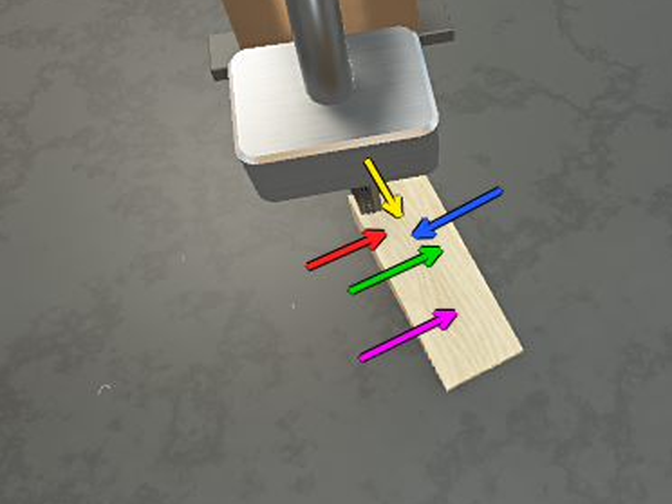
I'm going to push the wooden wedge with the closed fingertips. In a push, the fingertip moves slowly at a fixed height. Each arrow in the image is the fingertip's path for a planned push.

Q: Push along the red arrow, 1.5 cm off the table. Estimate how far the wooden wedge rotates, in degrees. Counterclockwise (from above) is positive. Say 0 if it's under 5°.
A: -12

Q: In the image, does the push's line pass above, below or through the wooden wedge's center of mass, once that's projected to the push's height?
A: Above it

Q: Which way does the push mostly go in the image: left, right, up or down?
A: right

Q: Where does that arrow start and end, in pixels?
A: From (309, 266) to (382, 234)
